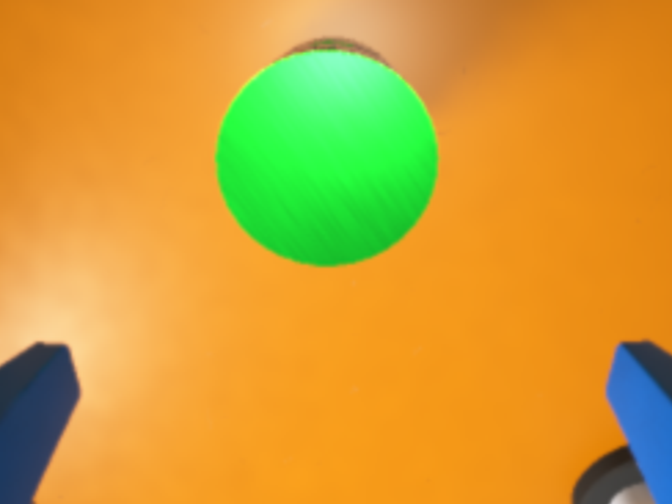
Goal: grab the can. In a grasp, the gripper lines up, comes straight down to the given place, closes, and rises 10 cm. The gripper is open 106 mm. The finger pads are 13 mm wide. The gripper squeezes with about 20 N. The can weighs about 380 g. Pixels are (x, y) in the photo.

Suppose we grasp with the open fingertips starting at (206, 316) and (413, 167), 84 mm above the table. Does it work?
No.
